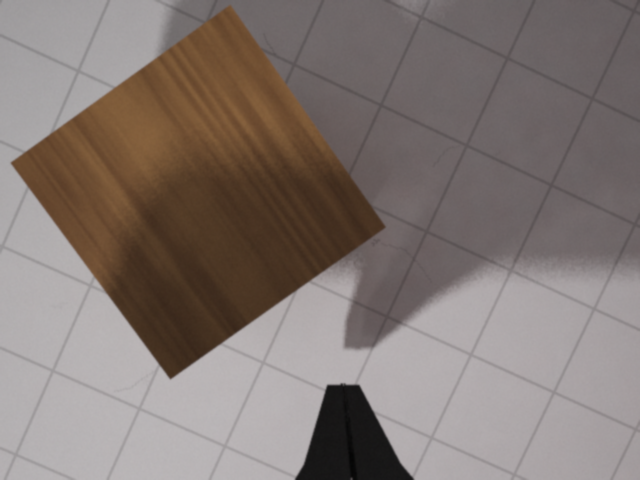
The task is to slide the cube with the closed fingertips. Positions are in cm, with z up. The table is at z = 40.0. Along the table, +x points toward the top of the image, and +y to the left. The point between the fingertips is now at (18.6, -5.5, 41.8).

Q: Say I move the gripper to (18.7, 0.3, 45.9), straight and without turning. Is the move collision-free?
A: Yes.

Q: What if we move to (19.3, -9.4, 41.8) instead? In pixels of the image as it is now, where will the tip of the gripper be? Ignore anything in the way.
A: (453, 373)

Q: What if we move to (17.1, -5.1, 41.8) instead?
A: (330, 435)

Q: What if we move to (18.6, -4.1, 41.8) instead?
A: (301, 394)

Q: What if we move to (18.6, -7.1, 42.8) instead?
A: (393, 405)
